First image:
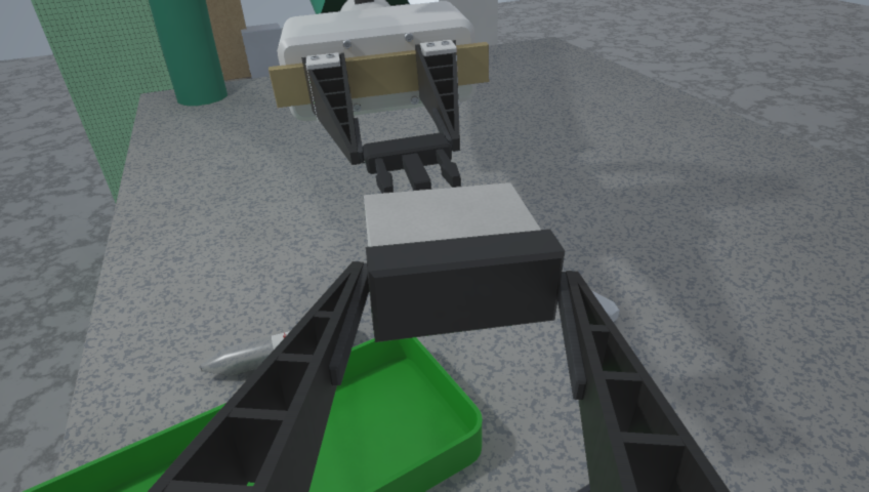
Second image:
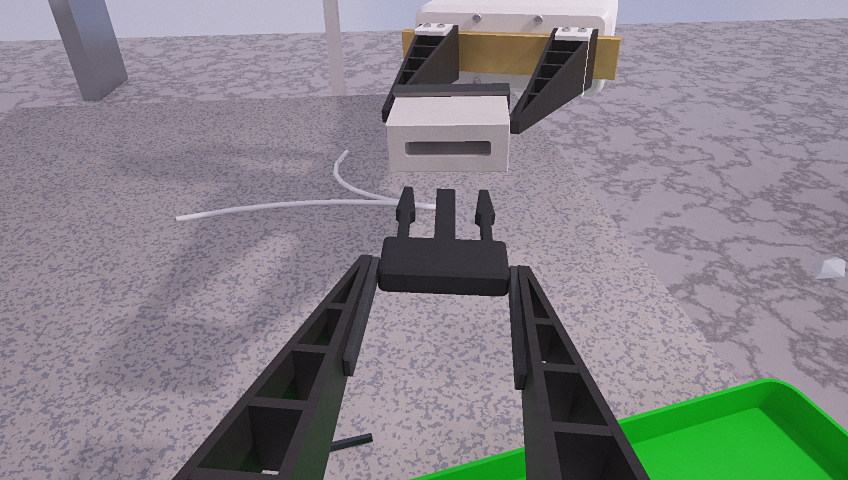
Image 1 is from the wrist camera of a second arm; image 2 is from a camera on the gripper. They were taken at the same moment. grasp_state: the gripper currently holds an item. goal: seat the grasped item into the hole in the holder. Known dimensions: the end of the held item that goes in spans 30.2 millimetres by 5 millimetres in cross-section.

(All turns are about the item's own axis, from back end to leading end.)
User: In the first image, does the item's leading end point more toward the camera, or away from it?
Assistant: toward
